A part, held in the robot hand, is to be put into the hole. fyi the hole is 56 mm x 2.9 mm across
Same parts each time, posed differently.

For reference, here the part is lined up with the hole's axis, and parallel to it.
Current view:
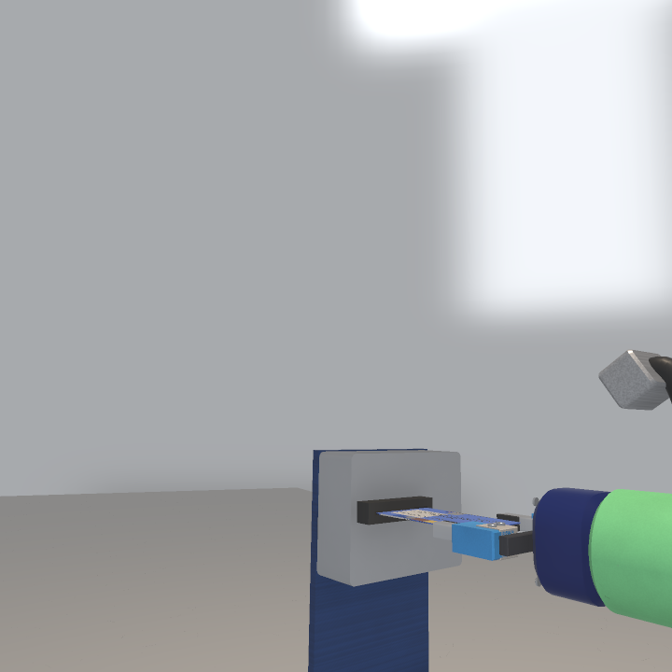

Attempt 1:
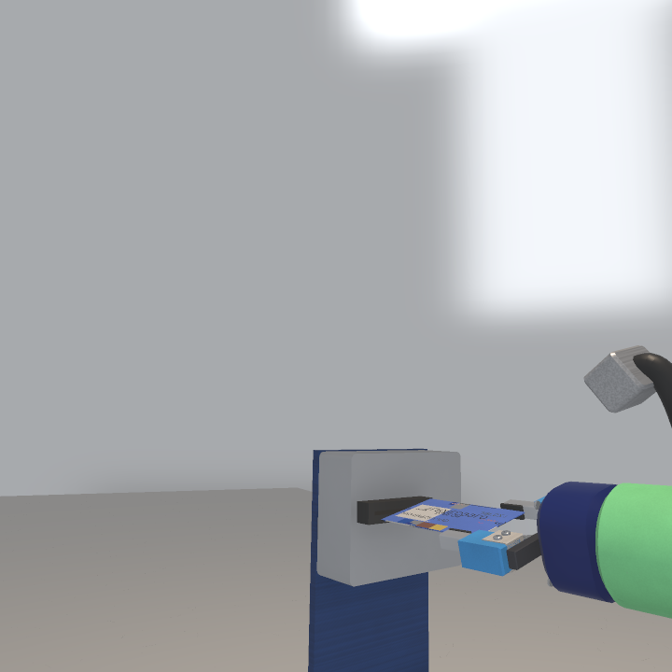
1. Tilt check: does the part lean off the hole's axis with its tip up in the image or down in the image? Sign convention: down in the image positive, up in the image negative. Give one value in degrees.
0

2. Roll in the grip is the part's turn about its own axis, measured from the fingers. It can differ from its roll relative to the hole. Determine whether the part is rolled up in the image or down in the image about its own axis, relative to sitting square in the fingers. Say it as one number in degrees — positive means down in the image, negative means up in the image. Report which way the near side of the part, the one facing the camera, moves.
0

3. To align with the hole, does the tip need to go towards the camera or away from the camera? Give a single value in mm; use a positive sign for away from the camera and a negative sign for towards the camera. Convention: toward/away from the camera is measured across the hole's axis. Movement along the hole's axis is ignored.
-2.1

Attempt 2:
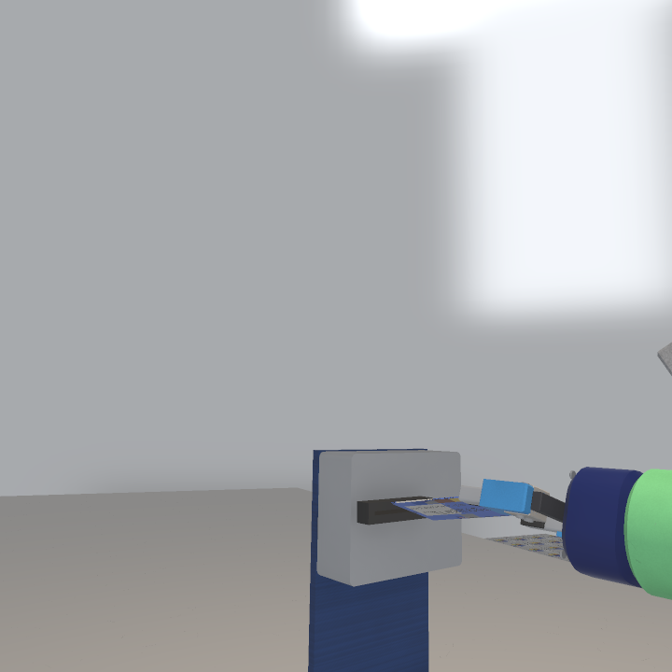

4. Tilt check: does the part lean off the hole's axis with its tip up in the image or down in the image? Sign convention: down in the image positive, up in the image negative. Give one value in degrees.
11

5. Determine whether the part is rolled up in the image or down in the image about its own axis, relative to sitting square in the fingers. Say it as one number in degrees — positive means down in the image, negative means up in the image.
1

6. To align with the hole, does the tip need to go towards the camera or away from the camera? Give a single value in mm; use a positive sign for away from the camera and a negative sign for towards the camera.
6.7

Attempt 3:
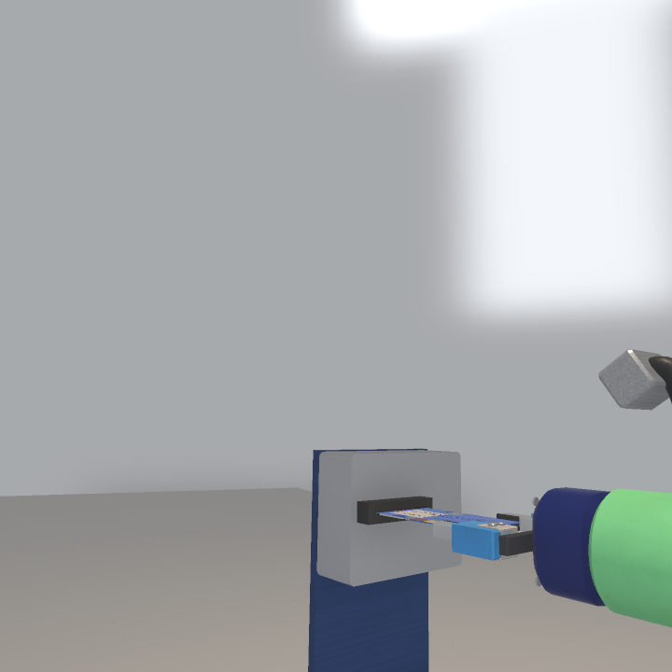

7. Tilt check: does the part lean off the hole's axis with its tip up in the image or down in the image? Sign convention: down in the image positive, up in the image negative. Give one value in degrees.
0

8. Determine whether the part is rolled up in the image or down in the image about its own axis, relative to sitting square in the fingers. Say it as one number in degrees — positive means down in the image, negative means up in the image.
0

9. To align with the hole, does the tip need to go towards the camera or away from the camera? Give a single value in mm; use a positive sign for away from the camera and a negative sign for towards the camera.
0.1

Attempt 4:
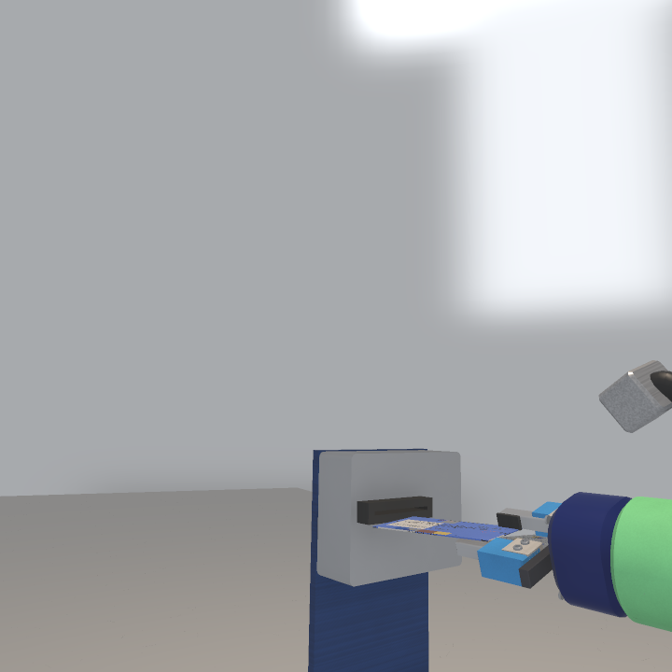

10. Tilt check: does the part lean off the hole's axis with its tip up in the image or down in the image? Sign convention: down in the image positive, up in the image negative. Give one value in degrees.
4

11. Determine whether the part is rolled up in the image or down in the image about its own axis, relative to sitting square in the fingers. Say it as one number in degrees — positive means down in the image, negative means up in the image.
-15

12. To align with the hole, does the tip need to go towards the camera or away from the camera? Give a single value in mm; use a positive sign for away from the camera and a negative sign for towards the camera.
16.2

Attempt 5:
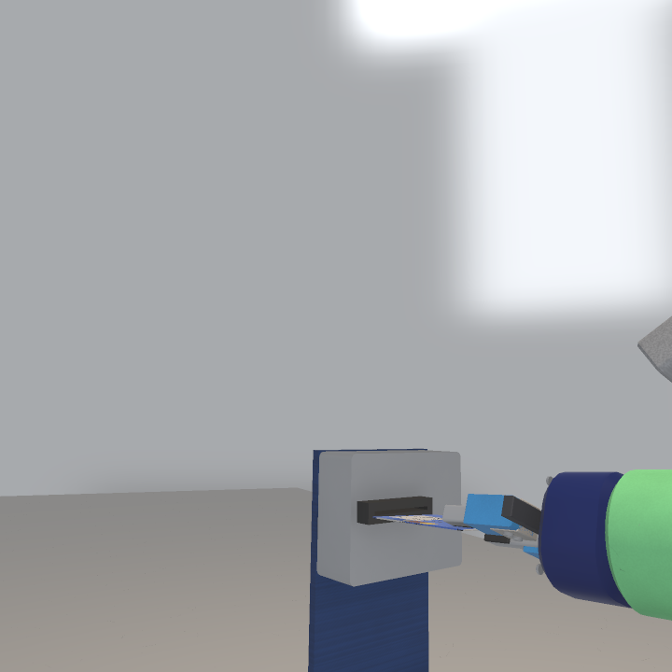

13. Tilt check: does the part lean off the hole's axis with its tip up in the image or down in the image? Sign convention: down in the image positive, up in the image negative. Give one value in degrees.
2

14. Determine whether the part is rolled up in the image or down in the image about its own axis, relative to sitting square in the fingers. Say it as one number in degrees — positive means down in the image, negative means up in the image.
19

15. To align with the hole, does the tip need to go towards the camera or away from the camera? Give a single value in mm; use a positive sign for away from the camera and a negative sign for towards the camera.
27.5

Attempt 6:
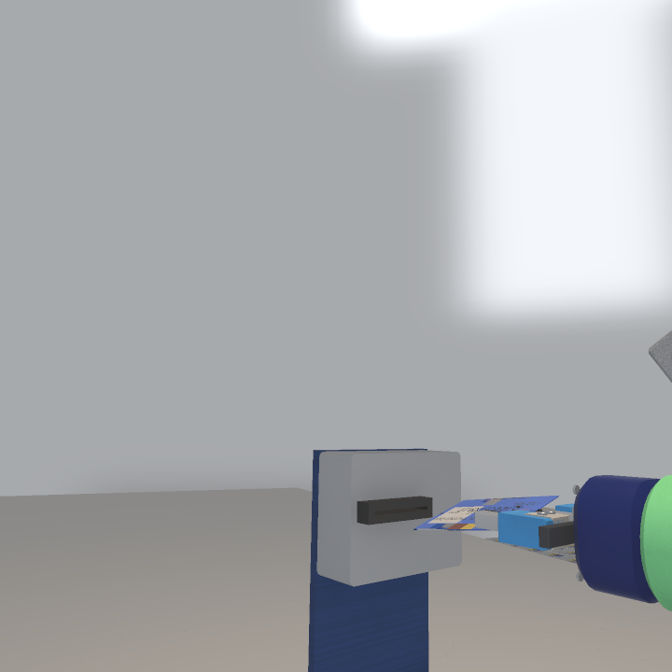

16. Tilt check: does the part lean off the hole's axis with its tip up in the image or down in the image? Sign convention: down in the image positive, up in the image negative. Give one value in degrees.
7

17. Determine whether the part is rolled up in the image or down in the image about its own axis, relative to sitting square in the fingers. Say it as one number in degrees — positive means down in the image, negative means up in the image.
17

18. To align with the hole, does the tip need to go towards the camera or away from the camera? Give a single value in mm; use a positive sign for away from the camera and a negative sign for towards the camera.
-7.1

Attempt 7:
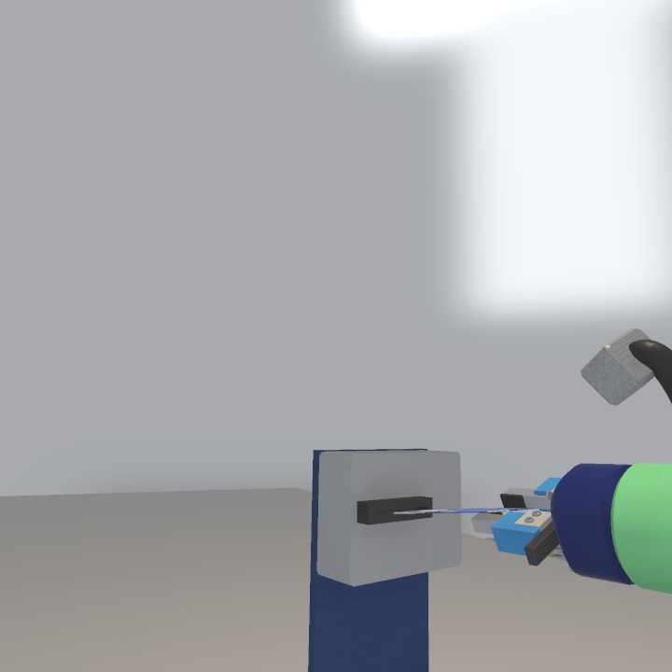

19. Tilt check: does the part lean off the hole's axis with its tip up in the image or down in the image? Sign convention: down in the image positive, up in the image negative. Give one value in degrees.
7

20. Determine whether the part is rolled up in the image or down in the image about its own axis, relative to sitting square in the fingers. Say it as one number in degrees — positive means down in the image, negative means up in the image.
-24

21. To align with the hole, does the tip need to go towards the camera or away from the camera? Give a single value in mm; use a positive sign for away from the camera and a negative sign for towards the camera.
-2.9
